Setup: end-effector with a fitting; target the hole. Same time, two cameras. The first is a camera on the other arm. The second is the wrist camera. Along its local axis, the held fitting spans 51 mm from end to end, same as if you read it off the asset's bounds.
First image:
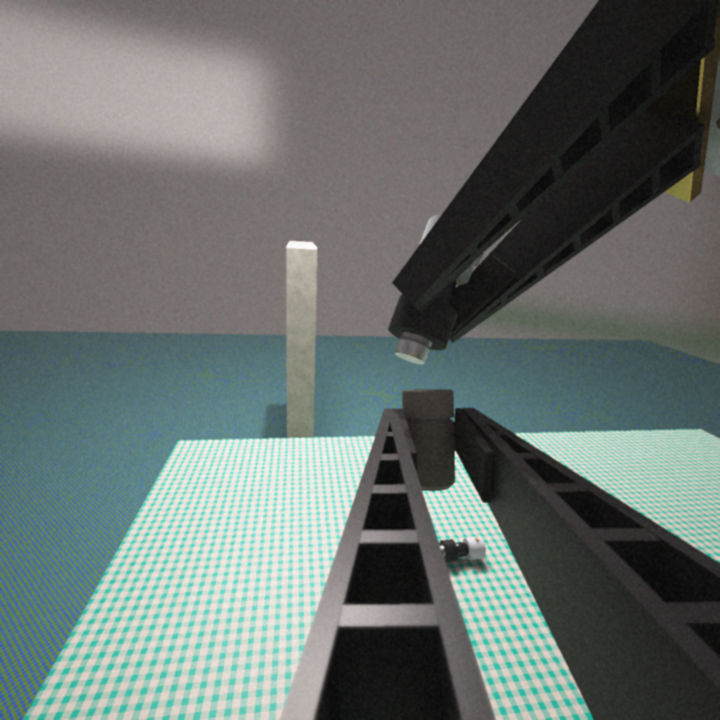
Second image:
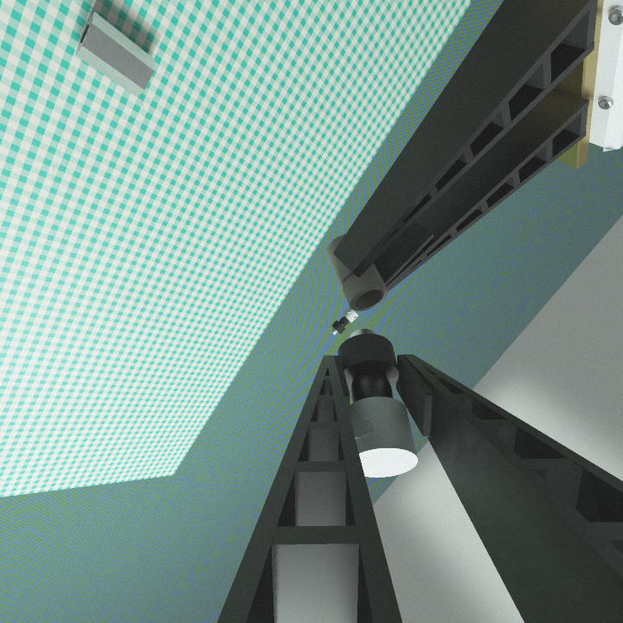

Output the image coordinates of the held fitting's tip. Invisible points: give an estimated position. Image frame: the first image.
(409, 358)
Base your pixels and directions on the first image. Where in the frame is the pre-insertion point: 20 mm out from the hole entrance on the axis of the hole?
(426, 328)
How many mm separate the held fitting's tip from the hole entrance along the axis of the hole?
10.8 mm
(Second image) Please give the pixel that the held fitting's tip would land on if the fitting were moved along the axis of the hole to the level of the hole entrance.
(353, 315)
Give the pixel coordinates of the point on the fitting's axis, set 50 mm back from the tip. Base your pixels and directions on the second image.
(382, 461)
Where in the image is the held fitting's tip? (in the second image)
(363, 337)
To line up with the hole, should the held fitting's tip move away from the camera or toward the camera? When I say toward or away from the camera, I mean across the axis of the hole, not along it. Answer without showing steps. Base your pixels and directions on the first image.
Toward
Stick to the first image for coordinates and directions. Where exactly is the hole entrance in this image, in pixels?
(427, 389)
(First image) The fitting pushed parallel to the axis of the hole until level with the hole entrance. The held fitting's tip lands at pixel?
(409, 389)
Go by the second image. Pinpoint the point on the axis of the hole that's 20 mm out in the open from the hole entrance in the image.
(390, 342)
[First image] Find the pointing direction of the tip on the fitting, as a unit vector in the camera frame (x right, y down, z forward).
[-0.35, 0.92, -0.15]
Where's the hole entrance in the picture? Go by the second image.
(369, 299)
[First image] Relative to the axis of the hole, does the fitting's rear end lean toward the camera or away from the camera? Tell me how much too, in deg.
Away, 8.9 deg
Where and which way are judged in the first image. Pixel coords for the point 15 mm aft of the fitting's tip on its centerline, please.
(423, 319)
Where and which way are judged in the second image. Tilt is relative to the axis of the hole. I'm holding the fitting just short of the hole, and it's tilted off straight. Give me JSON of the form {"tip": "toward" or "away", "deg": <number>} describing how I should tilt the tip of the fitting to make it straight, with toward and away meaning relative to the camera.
{"tip": "toward", "deg": 18.9}
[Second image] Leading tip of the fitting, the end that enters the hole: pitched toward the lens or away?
Away
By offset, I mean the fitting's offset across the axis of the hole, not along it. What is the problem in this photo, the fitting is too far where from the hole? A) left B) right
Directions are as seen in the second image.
A
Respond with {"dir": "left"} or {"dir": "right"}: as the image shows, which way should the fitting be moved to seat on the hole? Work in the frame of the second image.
{"dir": "right"}
